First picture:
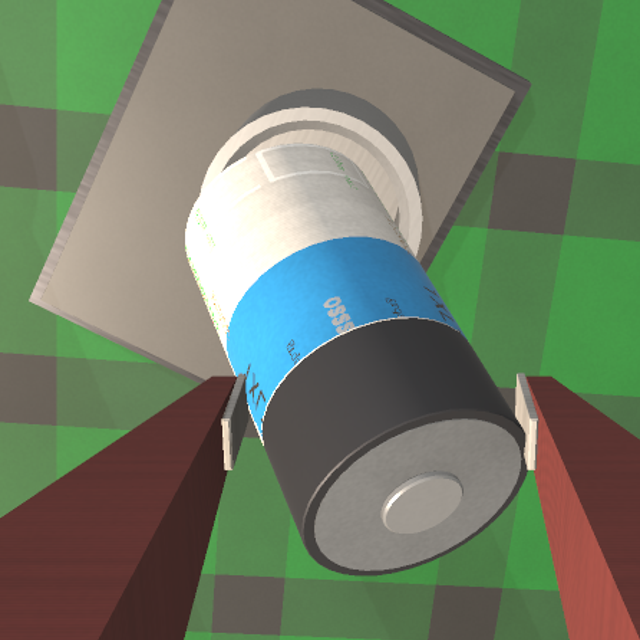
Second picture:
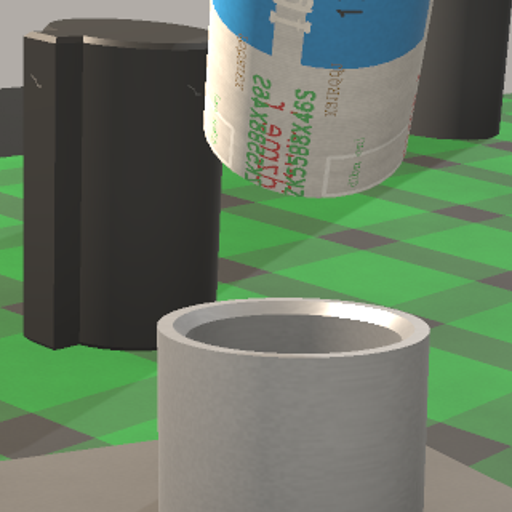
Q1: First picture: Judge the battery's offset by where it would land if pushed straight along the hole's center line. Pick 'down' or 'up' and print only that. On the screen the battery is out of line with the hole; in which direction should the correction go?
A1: down

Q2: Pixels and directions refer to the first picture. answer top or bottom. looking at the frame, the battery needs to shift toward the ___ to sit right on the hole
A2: bottom

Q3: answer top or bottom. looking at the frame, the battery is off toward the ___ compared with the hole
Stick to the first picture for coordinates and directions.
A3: top

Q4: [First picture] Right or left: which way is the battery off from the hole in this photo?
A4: It's off to the left.

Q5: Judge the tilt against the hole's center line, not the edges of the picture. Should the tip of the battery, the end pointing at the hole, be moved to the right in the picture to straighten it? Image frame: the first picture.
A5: Yes

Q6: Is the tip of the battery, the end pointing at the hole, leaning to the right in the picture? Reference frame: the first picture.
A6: No

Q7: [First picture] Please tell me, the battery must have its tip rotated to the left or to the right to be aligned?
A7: To the right.

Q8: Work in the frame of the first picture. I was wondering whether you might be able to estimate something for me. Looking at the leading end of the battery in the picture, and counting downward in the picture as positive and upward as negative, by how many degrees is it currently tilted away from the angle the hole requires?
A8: -24°

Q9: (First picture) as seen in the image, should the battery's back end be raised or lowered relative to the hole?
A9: it should be raised.

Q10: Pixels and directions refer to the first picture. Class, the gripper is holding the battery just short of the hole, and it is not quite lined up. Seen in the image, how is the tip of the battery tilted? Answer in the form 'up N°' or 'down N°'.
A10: up 24°
